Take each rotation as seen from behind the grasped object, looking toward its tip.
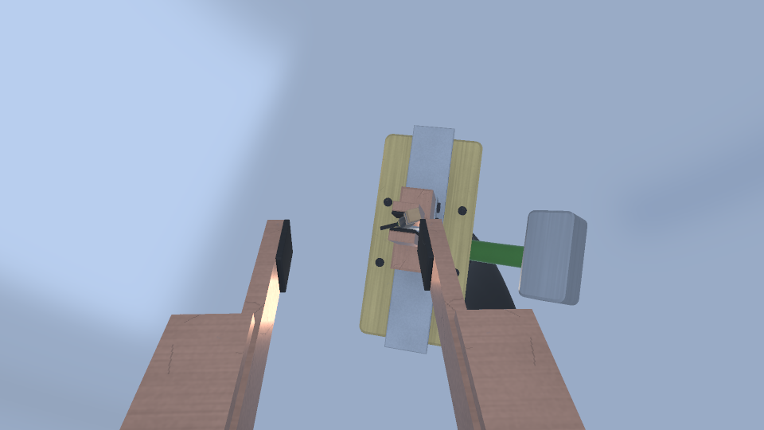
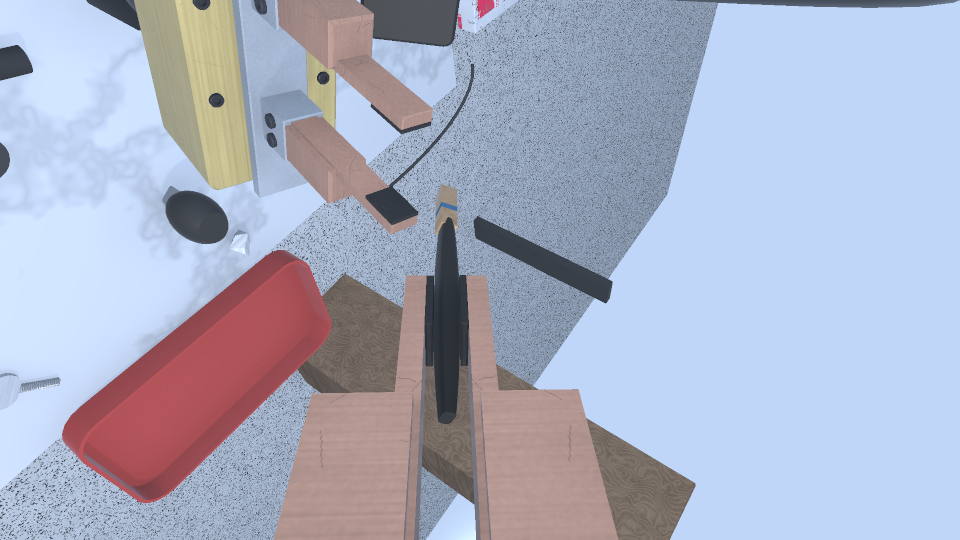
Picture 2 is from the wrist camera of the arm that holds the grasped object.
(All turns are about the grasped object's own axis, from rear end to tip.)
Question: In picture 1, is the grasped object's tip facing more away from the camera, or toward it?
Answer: toward
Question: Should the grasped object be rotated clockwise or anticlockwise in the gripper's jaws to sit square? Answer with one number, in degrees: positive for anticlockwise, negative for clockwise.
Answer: 22
